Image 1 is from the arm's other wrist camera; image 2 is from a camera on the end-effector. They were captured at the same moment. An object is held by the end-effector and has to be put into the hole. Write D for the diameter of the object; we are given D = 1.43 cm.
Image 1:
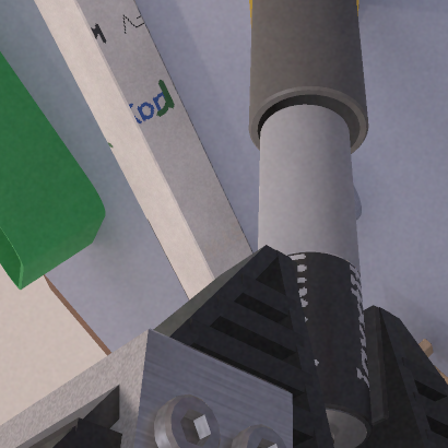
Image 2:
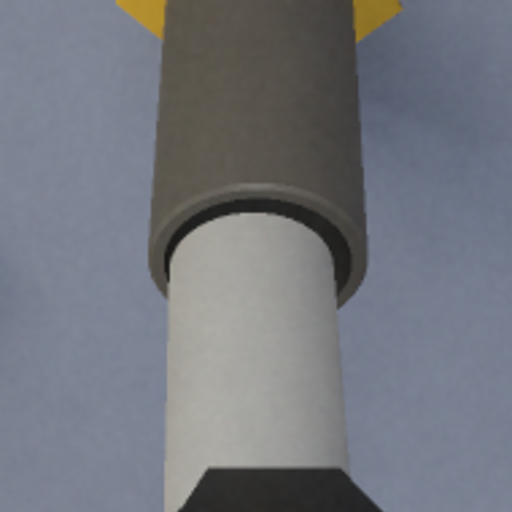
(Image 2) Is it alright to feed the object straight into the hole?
Yes. It's lined up and straight, so push it straight in.
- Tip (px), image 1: (304, 134)
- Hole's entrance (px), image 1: (308, 130)
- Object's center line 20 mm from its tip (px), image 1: (307, 234)
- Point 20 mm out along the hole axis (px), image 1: (312, 232)
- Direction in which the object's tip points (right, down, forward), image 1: [0.00, -0.72, 0.70]
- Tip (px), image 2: (251, 268)
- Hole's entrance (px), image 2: (257, 264)
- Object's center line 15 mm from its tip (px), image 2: (255, 402)
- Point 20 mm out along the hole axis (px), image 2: (256, 450)
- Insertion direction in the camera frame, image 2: [0.03, -0.74, 0.68]
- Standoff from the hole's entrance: 0.8 mm
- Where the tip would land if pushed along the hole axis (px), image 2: (251, 261)
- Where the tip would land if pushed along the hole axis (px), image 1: (304, 131)
